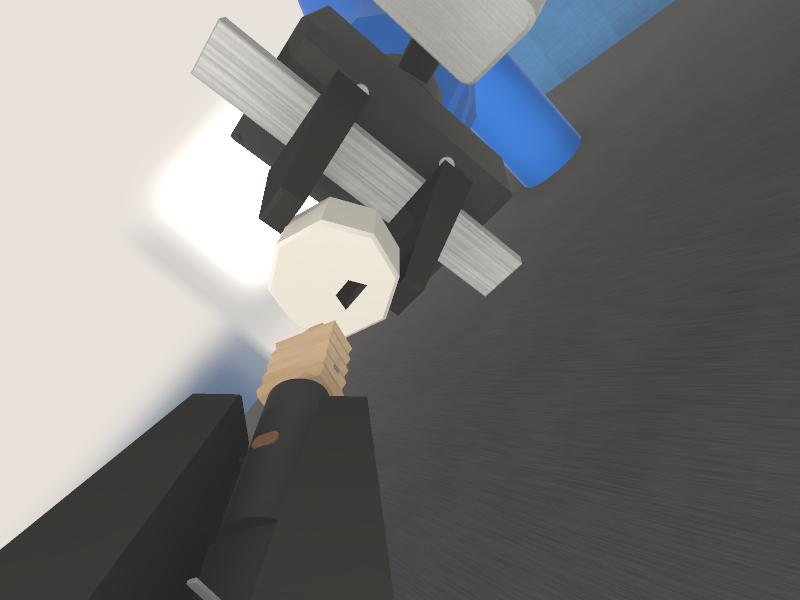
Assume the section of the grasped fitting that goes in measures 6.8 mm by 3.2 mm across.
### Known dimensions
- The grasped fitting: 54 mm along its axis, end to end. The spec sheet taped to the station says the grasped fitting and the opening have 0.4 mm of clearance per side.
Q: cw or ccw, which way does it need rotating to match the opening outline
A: ccw
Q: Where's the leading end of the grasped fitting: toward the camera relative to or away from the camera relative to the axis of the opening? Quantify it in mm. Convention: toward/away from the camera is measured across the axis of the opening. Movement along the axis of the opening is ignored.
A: 3 mm toward
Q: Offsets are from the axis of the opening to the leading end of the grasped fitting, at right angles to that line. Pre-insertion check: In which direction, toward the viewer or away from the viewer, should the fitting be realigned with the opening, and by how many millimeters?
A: Away from the viewer, 3 mm
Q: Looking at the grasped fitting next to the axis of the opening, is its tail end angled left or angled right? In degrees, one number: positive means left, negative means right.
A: 1
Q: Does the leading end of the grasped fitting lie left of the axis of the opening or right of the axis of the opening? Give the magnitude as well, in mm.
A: 4 mm left
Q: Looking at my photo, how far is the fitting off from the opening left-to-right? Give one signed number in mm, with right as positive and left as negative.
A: -4 mm
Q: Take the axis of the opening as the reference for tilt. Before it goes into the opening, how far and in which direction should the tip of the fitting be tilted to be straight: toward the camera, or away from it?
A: 2° away from the camera
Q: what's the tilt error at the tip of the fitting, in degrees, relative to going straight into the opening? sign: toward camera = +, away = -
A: +2°
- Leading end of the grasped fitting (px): (318, 328)
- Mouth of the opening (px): (349, 292)
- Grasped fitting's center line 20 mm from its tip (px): (297, 404)
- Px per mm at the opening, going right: 4.6
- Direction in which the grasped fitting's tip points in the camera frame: [0.02, -0.50, 0.86]
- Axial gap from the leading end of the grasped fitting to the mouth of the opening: 20 mm
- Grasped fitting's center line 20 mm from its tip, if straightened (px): (300, 401)
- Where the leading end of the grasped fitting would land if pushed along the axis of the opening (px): (331, 278)
